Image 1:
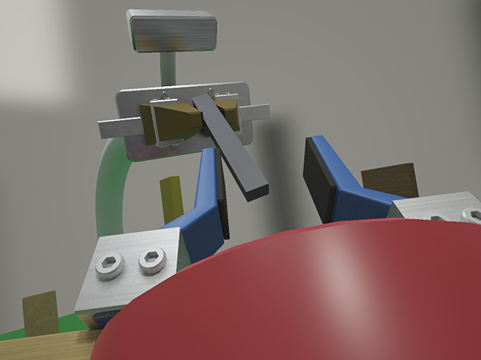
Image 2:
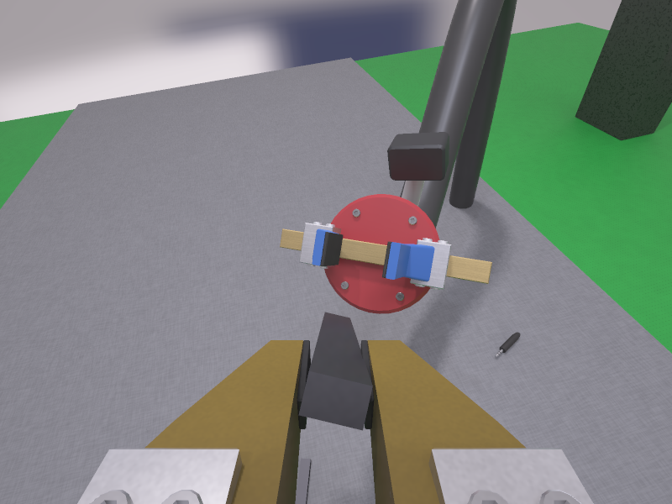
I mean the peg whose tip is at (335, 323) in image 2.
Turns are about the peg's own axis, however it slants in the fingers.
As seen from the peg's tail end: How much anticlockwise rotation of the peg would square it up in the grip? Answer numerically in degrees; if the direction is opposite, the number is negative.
+13.1

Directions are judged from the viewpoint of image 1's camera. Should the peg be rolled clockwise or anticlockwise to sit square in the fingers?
Clockwise
